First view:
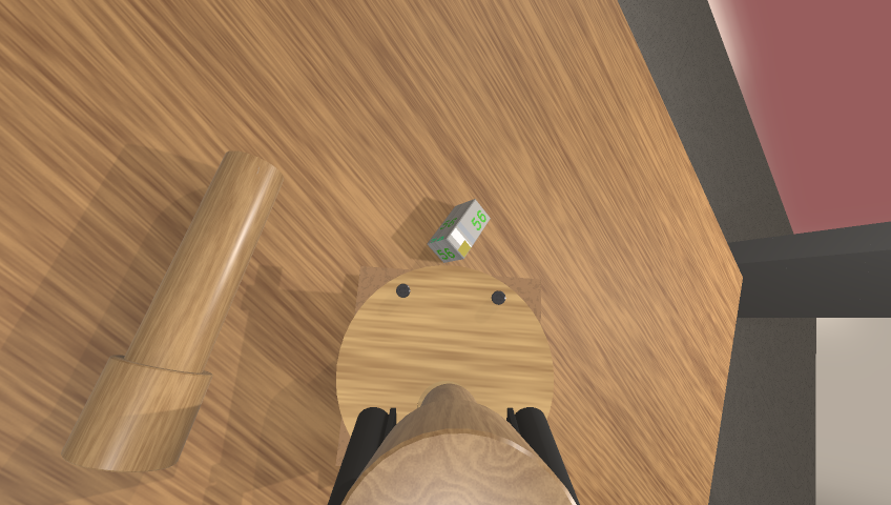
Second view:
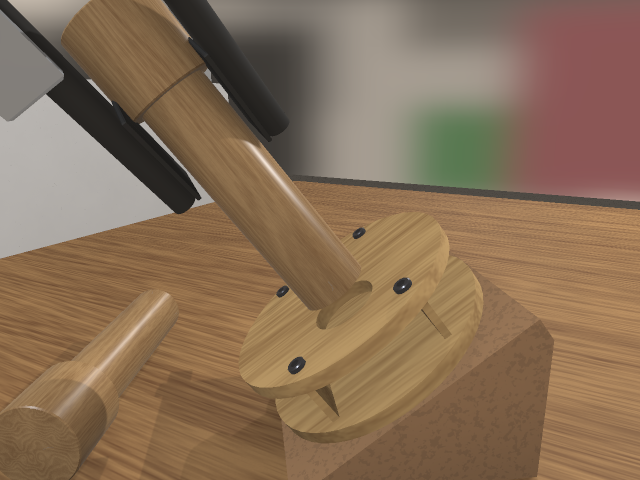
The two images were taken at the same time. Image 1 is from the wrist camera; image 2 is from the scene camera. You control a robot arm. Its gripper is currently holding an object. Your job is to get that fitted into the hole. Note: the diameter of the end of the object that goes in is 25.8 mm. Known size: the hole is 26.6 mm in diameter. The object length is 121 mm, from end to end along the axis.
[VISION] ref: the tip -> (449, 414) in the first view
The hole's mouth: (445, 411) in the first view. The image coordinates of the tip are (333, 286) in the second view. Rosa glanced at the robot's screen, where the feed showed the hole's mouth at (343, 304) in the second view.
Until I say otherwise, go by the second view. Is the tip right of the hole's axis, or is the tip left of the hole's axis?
right
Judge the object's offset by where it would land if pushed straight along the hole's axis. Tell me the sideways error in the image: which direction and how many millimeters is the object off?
Right, 1.4 mm
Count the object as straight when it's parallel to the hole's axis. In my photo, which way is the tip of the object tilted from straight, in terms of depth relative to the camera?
Toward the camera
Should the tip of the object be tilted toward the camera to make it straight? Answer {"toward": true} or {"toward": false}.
{"toward": false}
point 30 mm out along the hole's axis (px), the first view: (447, 426)
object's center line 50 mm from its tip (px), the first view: (450, 442)
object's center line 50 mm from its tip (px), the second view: (248, 185)
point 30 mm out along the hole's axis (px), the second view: (296, 246)
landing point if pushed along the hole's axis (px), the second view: (346, 301)
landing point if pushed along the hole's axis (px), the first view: (448, 411)
